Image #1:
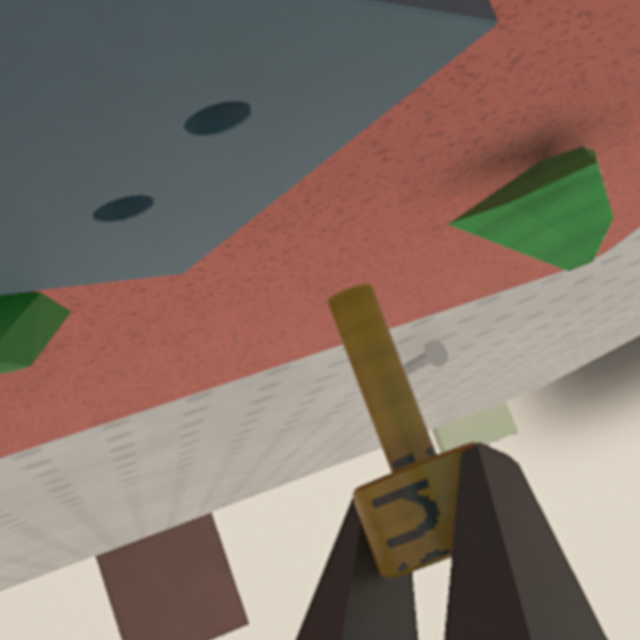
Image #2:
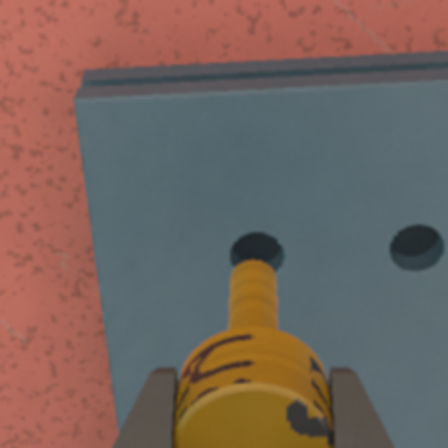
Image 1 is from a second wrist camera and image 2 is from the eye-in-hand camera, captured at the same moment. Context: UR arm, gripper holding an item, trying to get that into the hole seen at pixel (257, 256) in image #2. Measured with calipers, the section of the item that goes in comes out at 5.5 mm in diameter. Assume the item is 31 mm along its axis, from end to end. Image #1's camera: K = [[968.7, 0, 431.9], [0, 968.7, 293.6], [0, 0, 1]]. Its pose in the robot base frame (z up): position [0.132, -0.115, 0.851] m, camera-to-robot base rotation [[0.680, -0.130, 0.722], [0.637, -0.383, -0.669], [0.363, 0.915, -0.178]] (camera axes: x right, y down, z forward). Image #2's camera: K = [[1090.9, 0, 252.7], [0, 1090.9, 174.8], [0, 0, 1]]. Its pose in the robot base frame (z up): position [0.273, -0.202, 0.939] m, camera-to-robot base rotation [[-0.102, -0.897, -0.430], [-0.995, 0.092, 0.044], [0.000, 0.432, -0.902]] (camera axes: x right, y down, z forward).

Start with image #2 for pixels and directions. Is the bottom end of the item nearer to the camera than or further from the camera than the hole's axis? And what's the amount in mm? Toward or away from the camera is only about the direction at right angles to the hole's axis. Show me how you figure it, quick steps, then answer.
Image #2: leading end at (253, 280), hole at (257, 256)
Image #1: leading end at (349, 293), hole at (218, 119)
Let g be the gap along the axis, d the offset away from image #2's camera, and s the offset to the right in image #2
s ≈ -0.5 mm
In image #2 it looks 2.9 mm out along the axis: 0.5 g + 0.87 d = 2.9
In image #1 it looks 23.0 mm out along the axis: 0.91 g - 0.28 d + 0.29 s = 23.0
Solving: g = 22.5 mm, d = -9.6 mm
=> 9.6 mm nearer
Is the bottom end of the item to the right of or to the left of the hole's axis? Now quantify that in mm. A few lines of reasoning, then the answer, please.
Leading end at (253, 280), hole at (257, 256)
Gap along the axis ≈ 22.4 mm
Pushed straight in, it lands at (253, 196)
Its miss has a component of 3.6 px to the left
Scale that way ≈ 7.17 px/mm
Offset = 3.6 / 7.17 = 0.5 mm
=> 0.5 mm left
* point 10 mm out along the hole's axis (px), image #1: (247, 199)
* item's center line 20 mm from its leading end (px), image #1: (412, 458)
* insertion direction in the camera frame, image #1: [-0.36, -0.91, 0.18]
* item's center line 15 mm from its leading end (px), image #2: (253, 353)
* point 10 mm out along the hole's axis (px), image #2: (257, 294)
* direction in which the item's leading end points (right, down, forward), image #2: [0.00, -0.43, 0.90]
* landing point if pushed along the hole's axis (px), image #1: (283, 121)
